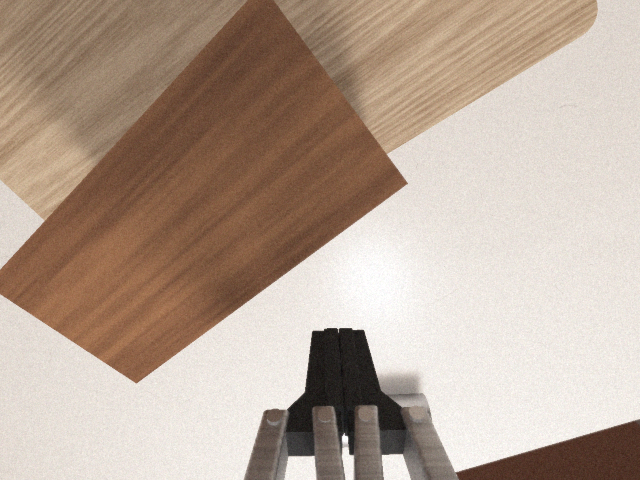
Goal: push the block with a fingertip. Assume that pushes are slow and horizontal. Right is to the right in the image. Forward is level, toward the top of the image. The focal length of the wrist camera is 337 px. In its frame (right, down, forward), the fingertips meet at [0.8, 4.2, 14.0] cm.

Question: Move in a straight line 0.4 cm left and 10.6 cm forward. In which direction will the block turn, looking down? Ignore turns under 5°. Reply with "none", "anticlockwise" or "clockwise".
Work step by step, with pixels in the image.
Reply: The push goes from [338, 341] to [334, 45].
In the image, it goes mostly up.
The center of mass is at [219, 192]. Projected to the push's height, it's at [198, 217].
The push's line passes right of the center of mass.
Pushing up, right of the center of mass, turns it counterclockwise.
Answer: anticlockwise
